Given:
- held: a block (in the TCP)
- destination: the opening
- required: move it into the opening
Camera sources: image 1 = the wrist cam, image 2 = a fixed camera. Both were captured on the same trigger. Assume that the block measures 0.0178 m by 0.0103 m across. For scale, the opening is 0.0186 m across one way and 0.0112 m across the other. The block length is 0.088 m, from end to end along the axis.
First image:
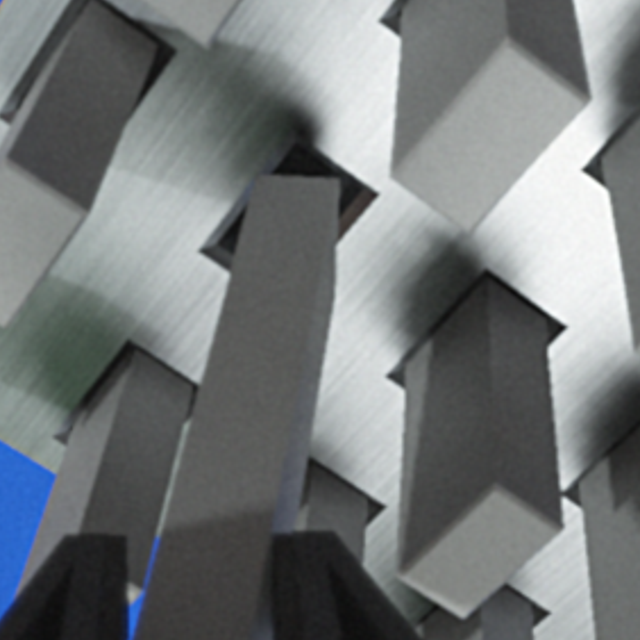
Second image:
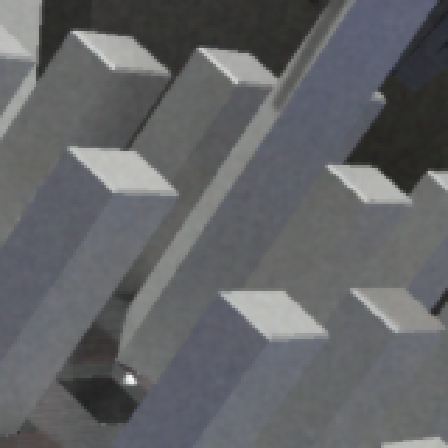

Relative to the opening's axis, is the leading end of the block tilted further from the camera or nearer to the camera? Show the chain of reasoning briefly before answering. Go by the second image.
If it were straight, the block would be seen about 69° from end-on
It's seen about 63° from end-on
Its back end leans 69 - 63 = 6° nearer to the camera, so its leading end points further from the camera
Answer: Further
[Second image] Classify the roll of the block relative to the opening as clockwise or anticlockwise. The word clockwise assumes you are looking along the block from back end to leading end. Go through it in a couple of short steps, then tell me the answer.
Across its leading end, its midline runs from (123, 338) to (172, 365)
Matched to the opening, that would run from (129, 332) to (166, 370)
So it's rolled about 35° anticlockwise
Answer: Anticlockwise
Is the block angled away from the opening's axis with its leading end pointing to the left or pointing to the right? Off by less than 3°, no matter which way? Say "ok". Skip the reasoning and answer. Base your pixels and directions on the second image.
ok
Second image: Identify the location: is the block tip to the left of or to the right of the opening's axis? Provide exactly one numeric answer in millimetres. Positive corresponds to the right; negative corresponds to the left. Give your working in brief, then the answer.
Leading end at (148, 351), opening at (108, 392)
Gap along the axis ≈ 8.7 mm
Pushed straight in, it lands at (119, 391)
Its miss has a component of 9.2 px to the right
Scale that way ≈ 6.09 px/mm
Offset = 9.2 / 6.09 = 1.5 mm
Answer: +1.5
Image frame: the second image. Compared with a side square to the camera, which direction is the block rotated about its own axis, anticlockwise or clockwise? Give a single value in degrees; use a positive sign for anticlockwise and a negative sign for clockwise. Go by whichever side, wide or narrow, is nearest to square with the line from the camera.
+11
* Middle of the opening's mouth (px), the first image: (287, 223)
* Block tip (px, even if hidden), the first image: (297, 235)
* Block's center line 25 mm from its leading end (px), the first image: (271, 354)
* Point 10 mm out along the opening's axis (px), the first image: (280, 258)
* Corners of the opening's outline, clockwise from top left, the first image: (294, 147), (363, 195), (280, 294), (213, 249)
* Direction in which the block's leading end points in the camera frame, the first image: [0.18, -0.67, 0.72]
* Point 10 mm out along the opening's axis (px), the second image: (140, 345)
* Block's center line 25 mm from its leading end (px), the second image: (225, 236)
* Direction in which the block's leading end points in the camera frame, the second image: [-0.52, 0.71, 0.48]
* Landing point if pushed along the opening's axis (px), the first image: (302, 204)
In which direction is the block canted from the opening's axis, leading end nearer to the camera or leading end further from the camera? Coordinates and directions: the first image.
Nearer
